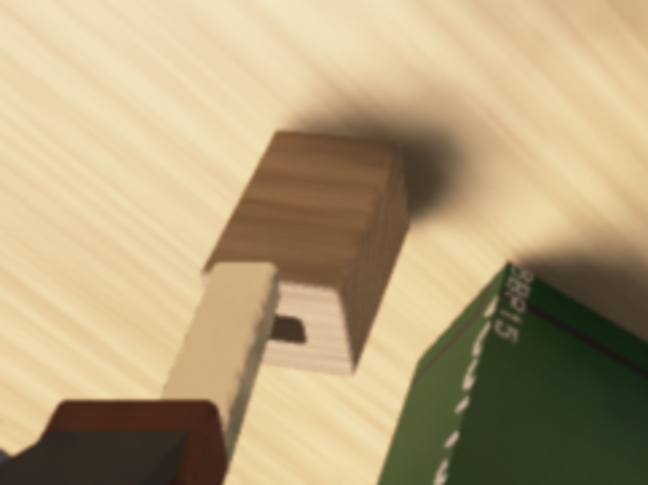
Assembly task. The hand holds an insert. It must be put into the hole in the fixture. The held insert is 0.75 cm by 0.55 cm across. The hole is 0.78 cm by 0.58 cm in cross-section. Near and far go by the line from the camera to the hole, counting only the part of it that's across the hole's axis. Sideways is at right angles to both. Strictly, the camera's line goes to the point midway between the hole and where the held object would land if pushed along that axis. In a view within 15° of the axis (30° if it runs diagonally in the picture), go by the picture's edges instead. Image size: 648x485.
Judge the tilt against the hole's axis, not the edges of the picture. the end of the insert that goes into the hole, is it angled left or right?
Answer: left

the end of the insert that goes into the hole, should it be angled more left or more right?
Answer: right

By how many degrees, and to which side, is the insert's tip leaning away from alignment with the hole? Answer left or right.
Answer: 4 degrees, left

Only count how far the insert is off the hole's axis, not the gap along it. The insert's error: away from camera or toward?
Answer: Toward the camera.

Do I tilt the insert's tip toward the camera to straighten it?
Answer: Yes.
